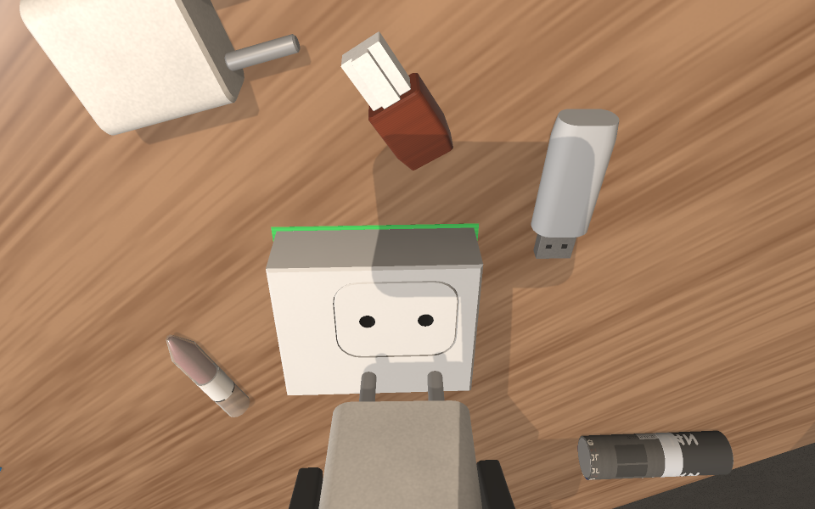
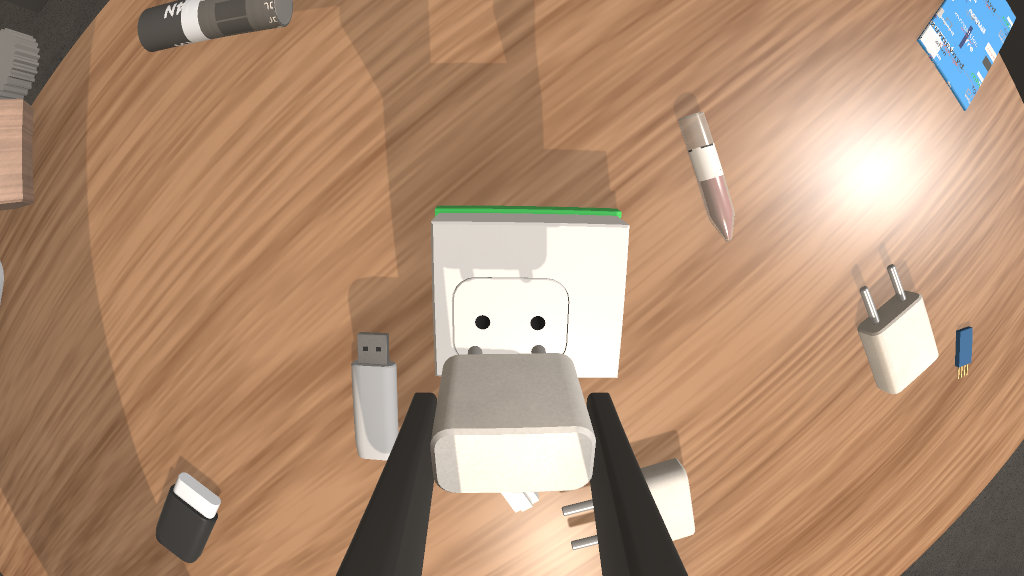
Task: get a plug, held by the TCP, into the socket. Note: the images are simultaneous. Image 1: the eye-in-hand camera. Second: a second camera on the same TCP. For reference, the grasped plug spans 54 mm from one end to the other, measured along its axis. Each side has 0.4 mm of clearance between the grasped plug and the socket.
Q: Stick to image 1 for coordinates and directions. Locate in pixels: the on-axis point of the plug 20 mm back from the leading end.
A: [401, 428]
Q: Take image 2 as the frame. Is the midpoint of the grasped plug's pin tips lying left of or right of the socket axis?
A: Left
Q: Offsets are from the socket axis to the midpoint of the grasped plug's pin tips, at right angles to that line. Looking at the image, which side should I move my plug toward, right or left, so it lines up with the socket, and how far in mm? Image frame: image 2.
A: Right, 1.0 mm
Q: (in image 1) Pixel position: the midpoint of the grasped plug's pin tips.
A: [401, 375]
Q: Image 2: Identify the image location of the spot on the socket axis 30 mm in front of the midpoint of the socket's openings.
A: [510, 357]
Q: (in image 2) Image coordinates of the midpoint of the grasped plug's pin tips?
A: [506, 351]
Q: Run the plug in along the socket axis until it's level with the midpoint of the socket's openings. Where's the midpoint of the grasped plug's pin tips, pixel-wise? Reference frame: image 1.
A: [399, 320]
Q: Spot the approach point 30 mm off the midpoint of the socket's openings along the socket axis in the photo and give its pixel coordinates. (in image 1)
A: [398, 391]
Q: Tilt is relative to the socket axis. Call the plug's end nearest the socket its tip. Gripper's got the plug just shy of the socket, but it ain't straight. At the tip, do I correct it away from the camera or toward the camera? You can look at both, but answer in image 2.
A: Away
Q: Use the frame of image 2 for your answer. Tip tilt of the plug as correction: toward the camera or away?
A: As correction, the tip should be tilted 4.3° away from the camera.
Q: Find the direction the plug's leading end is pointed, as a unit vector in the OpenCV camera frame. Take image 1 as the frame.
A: [0.00, -0.50, 0.87]
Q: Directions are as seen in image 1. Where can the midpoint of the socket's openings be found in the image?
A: [396, 321]
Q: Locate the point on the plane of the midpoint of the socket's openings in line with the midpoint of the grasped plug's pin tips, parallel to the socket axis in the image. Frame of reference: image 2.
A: [507, 323]
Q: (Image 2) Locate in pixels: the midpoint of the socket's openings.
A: [510, 322]
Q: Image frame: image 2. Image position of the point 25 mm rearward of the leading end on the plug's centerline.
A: [509, 394]
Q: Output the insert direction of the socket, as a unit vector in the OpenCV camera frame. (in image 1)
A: [-0.04, -0.56, 0.82]
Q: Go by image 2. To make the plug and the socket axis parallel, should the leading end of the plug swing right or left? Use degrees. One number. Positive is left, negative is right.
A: -2.0
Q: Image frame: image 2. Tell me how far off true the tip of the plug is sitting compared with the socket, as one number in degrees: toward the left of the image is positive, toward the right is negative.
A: 2.0°
